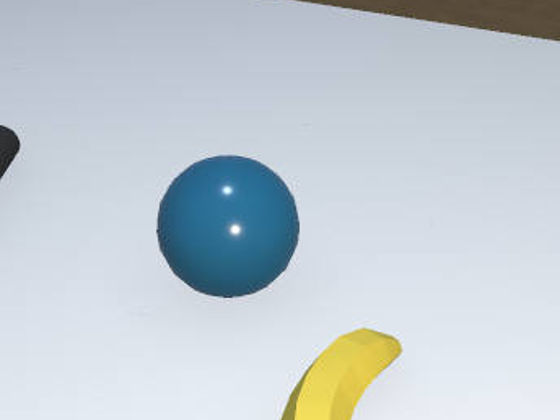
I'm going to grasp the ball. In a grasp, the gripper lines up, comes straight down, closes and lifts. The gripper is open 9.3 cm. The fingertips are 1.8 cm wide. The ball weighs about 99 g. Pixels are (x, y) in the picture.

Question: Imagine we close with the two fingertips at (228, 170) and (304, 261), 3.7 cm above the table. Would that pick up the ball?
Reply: Yes.
